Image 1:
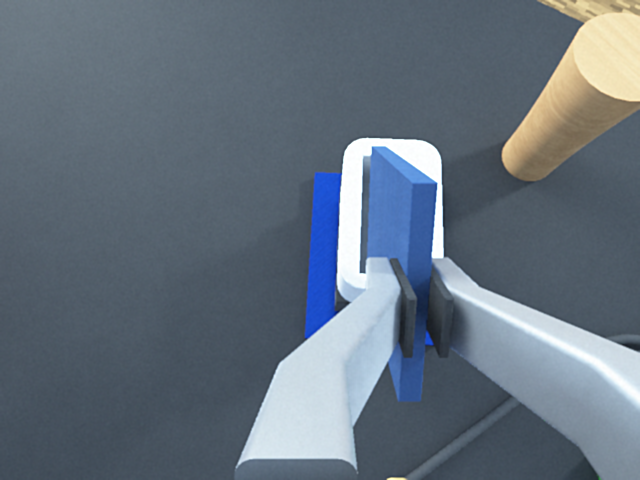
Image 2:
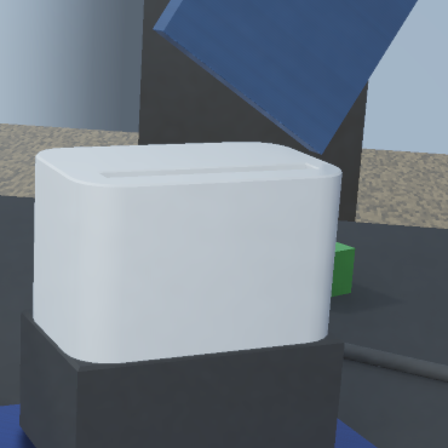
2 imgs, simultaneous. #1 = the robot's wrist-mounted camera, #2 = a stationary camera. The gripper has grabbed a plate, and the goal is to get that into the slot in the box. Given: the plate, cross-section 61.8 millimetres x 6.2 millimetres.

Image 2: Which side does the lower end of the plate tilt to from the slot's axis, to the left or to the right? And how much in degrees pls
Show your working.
Lower end at (240, 94)
20 mm back along its center line: (279, 32)
If it were straight, that would be at (245, 19)
The difference has a component of 35.5 px to the right
At about 3.73 px/mm, that's 35.5 / 3.73 = 9.5 mm
Its top leans asin(9.5 / 20) = 28° that way, so its lower end points to the left
So: left, 28°

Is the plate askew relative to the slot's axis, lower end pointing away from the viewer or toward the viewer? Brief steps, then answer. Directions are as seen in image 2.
If it were straight, the plate would be seen about 82° from end-on
It's seen about 100° from end-on
Its top leans 100 - 82 = 18° away from the viewer, so its lower end points toward the viewer
So: toward

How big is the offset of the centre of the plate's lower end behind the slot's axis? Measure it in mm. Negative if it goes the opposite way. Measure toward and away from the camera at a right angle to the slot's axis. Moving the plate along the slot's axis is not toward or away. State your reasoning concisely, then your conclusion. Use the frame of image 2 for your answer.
Image 2: lower end at (240, 94), slot at (211, 169)
Image 1: lower end at (375, 215), slot at (368, 212)
Let g be the gap along the axis, d the offset away from image 2's camera, and s the offset to the right in image 2
s ≈ 6.7 mm
In image 2 it looks 20.7 mm out along the axis: 0.98 g + 0.2 d = 20.7
In image 1 it looks 3.5 mm across the axis (right is positive): 0.97 d - 0.23 s = 3.5
Solving: g = 20.1 mm, d = 5.2 mm
So: 5.2

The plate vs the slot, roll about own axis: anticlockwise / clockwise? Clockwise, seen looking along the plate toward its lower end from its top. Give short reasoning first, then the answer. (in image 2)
Across its lower end, its midline runs from (157, 30) to (315, 152)
Matched to the slot, that would run from (155, 29) to (318, 153)
So it's rolled about 3° anticlockwise
So: anticlockwise

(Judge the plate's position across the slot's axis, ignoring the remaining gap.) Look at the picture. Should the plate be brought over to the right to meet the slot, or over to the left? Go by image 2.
left

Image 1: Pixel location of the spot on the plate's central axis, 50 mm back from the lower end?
(392, 251)

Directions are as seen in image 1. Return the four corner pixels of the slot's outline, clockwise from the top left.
(362, 154), (376, 155), (374, 274), (358, 273)

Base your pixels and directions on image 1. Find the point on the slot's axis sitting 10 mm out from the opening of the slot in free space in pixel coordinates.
(370, 205)

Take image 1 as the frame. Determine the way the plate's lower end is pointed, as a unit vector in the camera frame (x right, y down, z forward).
[0.00, -0.30, 0.95]

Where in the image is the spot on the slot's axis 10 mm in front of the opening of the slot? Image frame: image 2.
(213, 133)

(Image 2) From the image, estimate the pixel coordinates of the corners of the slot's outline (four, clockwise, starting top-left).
(97, 171), (305, 162), (318, 168), (107, 177)

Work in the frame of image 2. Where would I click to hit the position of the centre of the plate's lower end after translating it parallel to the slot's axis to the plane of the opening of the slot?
(235, 167)

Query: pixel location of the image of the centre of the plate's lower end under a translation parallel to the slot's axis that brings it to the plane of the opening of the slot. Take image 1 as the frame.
(371, 228)

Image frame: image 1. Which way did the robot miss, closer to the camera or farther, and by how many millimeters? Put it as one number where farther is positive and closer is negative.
-7.7 mm

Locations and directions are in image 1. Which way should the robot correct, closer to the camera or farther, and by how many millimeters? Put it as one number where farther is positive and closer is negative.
+7.7 mm
